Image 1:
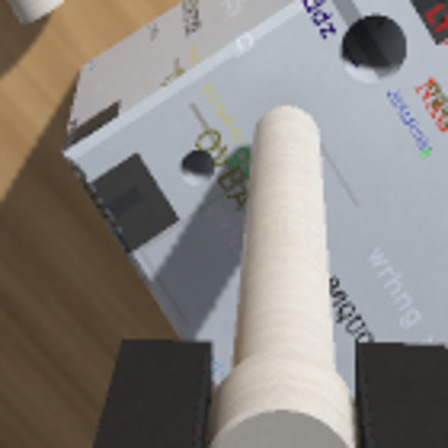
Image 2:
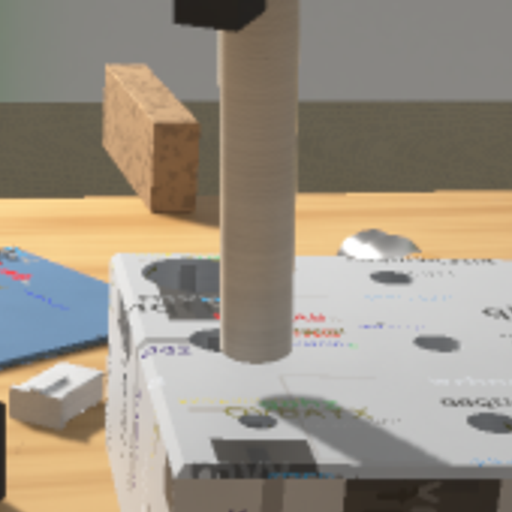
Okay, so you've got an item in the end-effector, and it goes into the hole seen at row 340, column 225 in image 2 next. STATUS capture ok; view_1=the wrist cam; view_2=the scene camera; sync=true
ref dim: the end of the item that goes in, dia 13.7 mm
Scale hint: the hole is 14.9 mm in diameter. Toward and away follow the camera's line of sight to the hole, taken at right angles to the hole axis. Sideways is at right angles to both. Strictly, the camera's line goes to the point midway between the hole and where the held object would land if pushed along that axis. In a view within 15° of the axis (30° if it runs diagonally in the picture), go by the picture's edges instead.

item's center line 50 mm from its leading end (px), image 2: [258, 83]
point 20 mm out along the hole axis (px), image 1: [399, 88]
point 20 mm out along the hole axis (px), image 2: [231, 242]
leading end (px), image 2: [256, 347]
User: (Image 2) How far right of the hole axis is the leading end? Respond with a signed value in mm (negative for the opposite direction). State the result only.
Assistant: +6.2
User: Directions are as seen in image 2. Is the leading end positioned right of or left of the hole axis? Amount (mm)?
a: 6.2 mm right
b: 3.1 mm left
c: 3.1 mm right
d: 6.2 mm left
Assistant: a
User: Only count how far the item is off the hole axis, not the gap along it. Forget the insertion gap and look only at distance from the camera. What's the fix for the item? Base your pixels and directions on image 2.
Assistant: Move it away from the camera.
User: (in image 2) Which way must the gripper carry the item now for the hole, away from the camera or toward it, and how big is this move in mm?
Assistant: Away from the camera, 24.3 mm.
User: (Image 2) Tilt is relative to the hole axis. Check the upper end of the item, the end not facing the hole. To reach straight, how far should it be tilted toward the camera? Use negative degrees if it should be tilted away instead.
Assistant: -8°
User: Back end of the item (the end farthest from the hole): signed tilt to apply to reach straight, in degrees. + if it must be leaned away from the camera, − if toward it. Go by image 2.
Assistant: 8°
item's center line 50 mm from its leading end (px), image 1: [284, 307]
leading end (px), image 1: [286, 139]
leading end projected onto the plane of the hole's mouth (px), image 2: [253, 384]
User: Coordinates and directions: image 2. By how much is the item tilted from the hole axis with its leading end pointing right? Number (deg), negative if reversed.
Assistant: +3
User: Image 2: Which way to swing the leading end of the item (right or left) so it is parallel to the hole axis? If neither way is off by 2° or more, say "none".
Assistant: left
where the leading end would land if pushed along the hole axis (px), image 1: [281, 122]
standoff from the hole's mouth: 7.4 mm
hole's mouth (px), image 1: [373, 49]
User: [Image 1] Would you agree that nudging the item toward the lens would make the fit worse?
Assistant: No
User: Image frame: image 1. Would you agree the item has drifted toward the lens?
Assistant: No
